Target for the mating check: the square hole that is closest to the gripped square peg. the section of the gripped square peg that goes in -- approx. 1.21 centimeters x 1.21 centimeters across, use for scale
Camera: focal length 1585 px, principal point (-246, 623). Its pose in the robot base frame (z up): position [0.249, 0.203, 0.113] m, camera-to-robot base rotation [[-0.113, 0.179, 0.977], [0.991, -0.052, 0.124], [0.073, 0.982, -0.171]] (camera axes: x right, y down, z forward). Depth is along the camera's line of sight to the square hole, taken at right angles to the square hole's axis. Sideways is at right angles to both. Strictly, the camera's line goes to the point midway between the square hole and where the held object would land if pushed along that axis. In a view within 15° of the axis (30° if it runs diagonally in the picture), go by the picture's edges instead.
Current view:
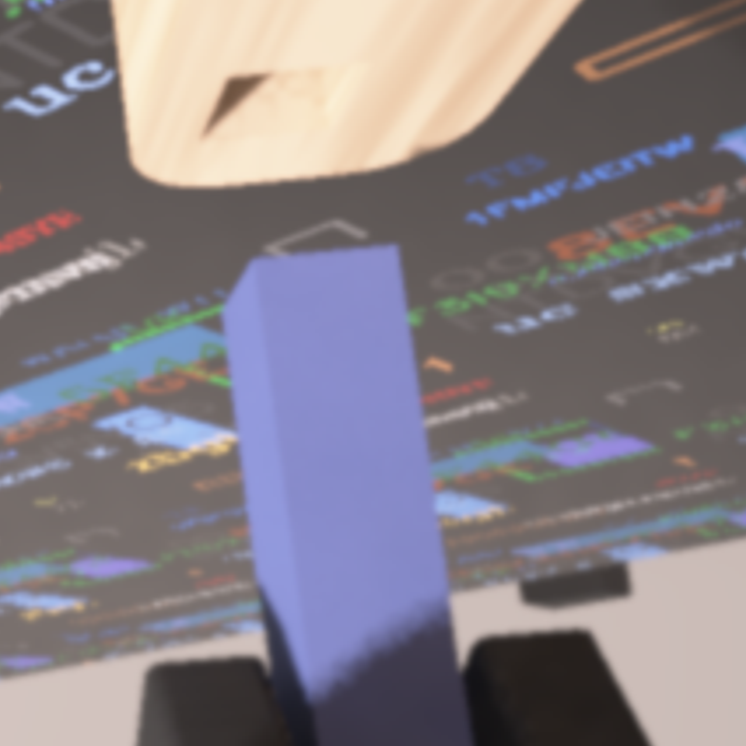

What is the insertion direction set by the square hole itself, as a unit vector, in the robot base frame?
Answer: [0.00, 0.00, -1.00]
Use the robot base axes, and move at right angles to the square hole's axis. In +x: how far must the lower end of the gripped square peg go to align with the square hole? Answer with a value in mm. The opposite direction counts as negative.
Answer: 0.0
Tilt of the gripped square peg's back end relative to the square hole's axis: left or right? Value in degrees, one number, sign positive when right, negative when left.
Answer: 0
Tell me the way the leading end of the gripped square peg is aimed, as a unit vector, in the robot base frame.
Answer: [0.00, 0.00, -1.00]
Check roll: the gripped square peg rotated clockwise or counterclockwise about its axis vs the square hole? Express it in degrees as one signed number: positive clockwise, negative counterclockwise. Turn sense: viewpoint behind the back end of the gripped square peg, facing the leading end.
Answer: 0
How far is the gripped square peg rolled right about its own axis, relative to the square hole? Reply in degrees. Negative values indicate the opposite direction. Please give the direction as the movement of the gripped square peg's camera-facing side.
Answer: 0
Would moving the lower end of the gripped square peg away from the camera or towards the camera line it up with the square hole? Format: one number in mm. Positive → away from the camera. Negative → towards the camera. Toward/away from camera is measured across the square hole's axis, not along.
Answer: 0.0
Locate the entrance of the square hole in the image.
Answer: (280, 104)
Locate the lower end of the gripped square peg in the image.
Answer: (305, 279)
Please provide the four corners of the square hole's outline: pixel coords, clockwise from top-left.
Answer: (227, 76), (370, 62), (329, 129), (198, 142)
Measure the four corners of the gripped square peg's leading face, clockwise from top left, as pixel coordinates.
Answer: (253, 258), (396, 245), (353, 297), (221, 309)
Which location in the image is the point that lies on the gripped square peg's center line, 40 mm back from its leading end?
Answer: (367, 724)
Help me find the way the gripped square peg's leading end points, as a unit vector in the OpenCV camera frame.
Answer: [-0.07, -0.98, 0.17]
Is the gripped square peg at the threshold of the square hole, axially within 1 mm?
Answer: no
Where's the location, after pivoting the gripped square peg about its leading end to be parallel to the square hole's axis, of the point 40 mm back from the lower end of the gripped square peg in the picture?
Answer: (368, 724)
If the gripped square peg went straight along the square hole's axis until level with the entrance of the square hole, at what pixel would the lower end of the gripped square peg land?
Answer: (280, 104)
